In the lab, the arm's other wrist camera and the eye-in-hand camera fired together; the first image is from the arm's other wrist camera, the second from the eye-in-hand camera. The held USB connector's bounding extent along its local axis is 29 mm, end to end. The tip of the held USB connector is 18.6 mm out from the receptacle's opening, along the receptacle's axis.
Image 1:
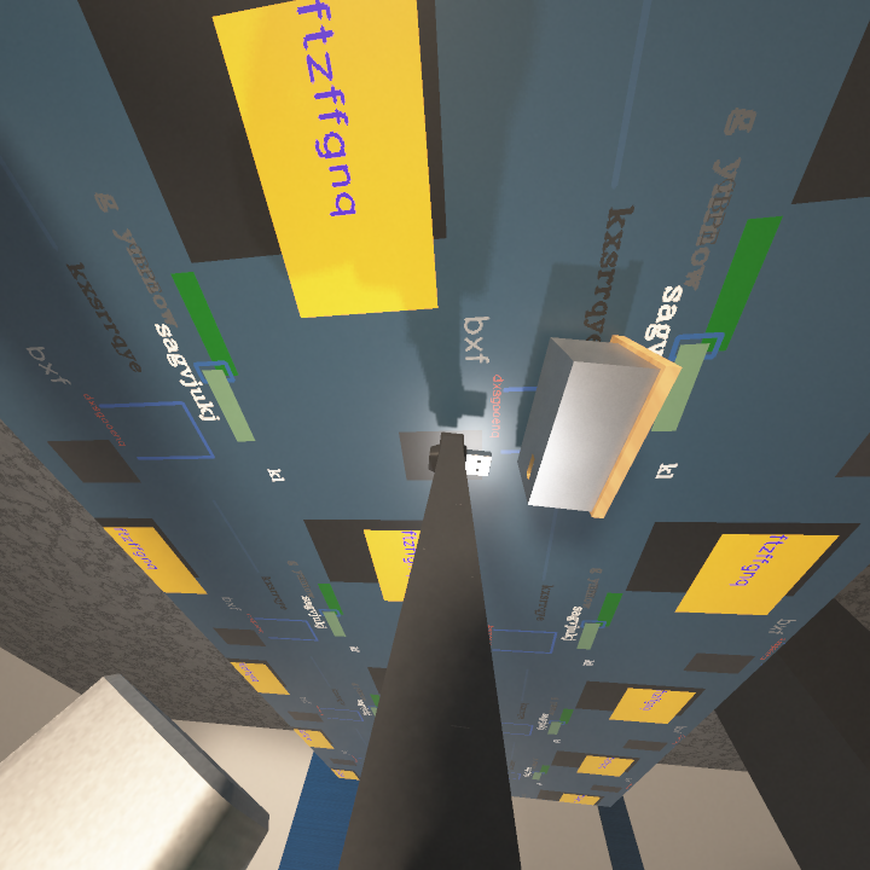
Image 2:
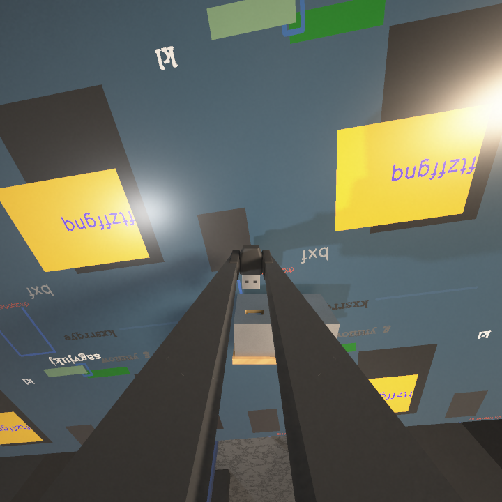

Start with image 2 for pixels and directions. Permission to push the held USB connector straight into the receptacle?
No. Move the held USB connector 3 mm right and 2 mm towards the camera. Then push it straight in.
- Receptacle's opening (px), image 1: (530, 466)
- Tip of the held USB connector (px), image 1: (489, 464)
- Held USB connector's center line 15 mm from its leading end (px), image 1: (458, 461)
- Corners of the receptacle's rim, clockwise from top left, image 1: (532, 452), (534, 459), (528, 480), (526, 473)
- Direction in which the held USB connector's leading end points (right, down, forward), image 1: [0.99, 0.10, -0.03]
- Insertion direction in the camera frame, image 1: [0.99, 0.10, -0.03]
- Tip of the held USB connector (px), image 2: (250, 287)
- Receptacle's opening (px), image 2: (254, 312)
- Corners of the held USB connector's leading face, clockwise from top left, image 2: (242, 285), (259, 285), (260, 289), (241, 289)
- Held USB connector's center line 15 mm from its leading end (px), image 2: (250, 267)
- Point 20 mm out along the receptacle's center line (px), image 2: (254, 287)
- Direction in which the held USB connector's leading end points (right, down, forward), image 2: [0.00, 0.94, 0.35]
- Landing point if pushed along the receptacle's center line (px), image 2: (250, 309)
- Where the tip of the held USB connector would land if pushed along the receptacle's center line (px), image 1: (528, 468)
